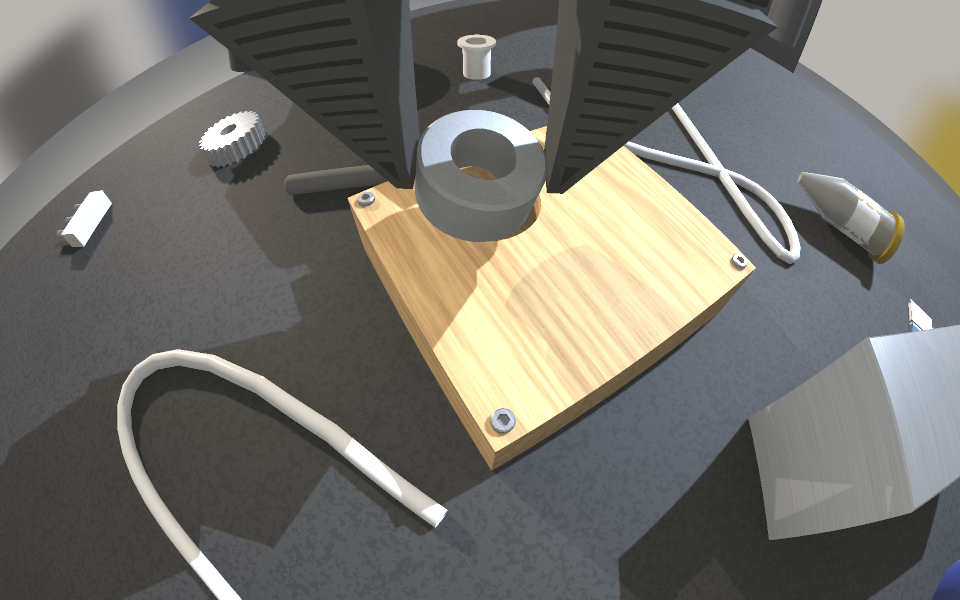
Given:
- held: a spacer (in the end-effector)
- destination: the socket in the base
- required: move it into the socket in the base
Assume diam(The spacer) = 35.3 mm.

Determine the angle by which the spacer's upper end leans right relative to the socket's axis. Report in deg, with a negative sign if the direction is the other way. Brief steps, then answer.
Bottom at x=474, y=190
10 mm back along its center line: x=480, y=169
If it were straight, that would be at x=474, y=163
The difference has a component of 5.9 px right
At about 3.6 px/mm, that's 5.9 / 3.6 = 1.6 mm
Its upper end leans asin(1.6 / 10) = 9° that way, so its bottom points left
Answer: 9

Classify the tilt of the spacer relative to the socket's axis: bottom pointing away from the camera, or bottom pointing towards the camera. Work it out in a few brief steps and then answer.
If it were straight, the spacer would be seen about 48° from end-on
It's seen about 36° from end-on
Its upper end leans 48 - 36 = 12° towards the camera, so its bottom points away from the camera
Answer: Away

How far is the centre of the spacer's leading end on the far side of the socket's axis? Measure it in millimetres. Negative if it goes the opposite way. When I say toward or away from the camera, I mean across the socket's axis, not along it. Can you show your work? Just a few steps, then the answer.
Bottom at x=474, y=190, socket at x=485, y=199
Gap along the axis ≈ 13.7 mm
Pushed straight in, it lands at x=474, y=221
Its miss has a component of 21.9 px towards the camera
Scale that way ≈ 2.12 px/mm
Offset = 21.9 / 2.12 = 10.3 mm
Answer: -10.3

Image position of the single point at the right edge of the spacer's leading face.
x=531, y=196

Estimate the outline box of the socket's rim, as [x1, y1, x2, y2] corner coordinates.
[430, 165, 541, 241]

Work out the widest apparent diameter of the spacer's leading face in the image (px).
118

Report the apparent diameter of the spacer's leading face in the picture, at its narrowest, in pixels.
94

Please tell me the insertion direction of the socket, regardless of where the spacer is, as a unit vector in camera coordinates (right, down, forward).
[0.00, 0.54, 0.84]
